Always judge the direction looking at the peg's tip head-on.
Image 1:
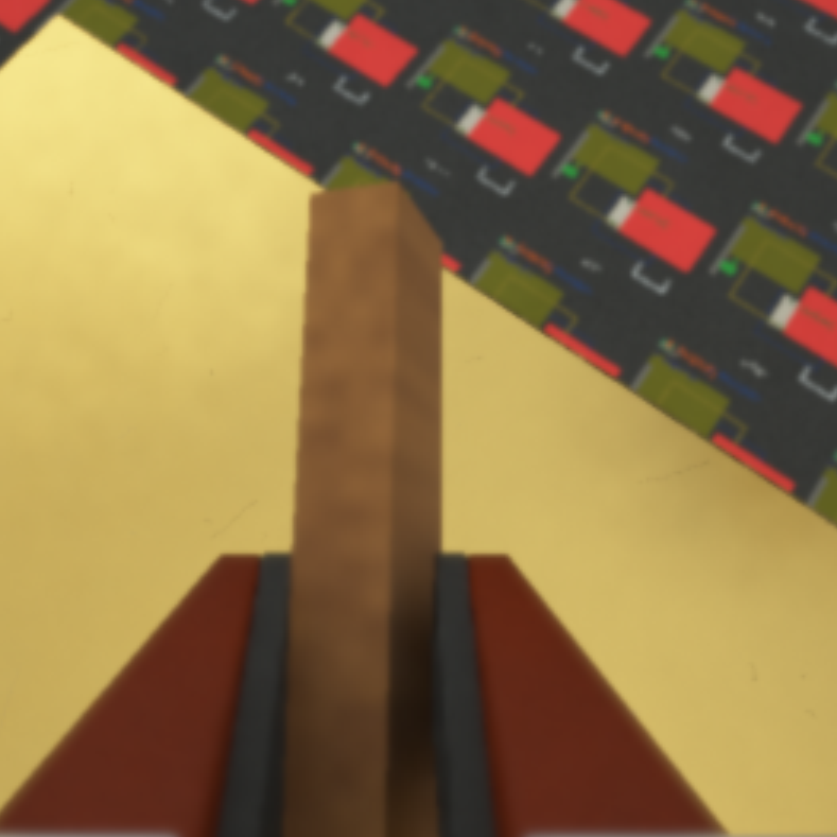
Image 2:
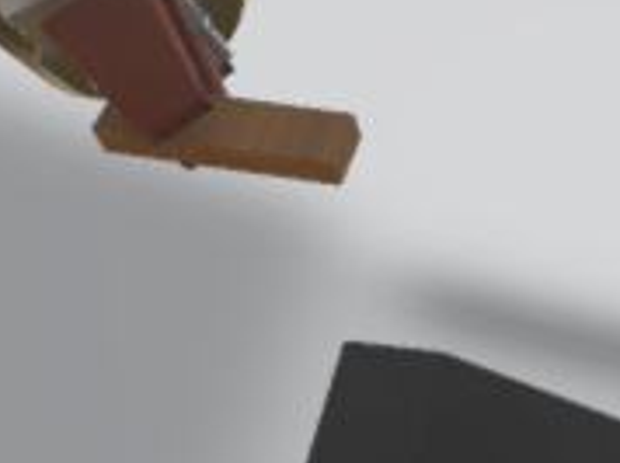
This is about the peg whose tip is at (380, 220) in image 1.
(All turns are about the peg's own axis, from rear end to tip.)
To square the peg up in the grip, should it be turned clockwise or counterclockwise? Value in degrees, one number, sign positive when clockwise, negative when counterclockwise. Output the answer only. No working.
-18.7
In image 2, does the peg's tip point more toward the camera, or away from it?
Toward
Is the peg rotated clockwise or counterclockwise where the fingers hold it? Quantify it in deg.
Clockwise, 18.7 degrees
